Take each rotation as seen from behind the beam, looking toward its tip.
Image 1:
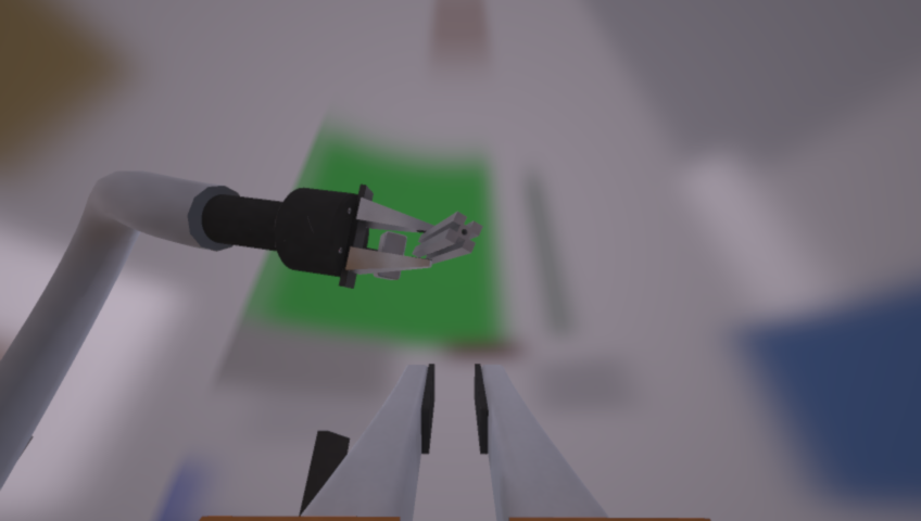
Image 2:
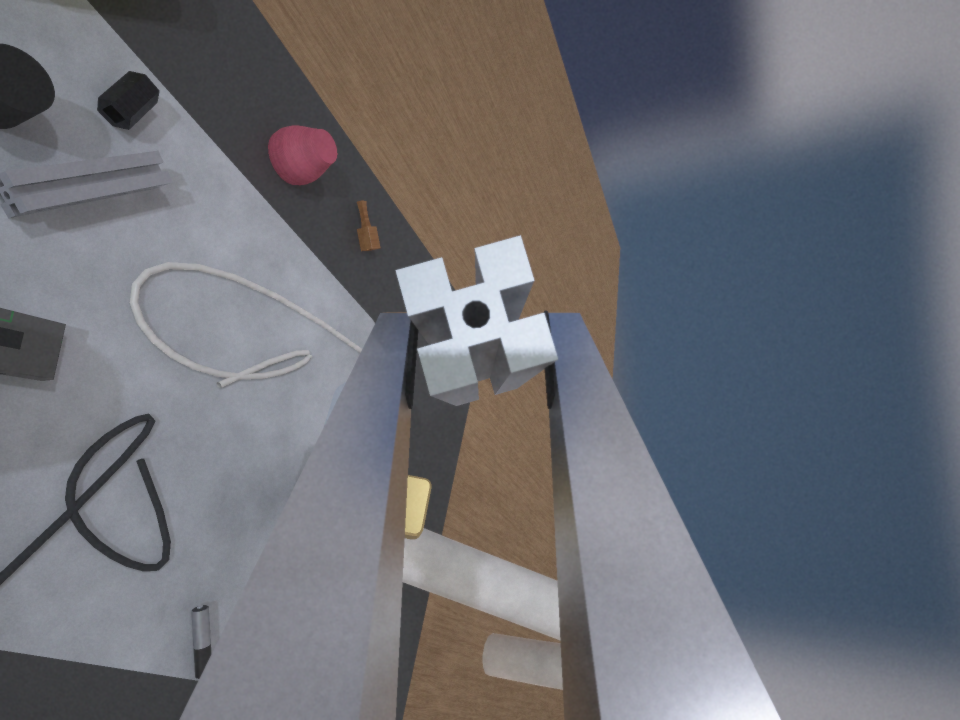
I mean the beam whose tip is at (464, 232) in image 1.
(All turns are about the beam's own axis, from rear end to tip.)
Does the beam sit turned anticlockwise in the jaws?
yes
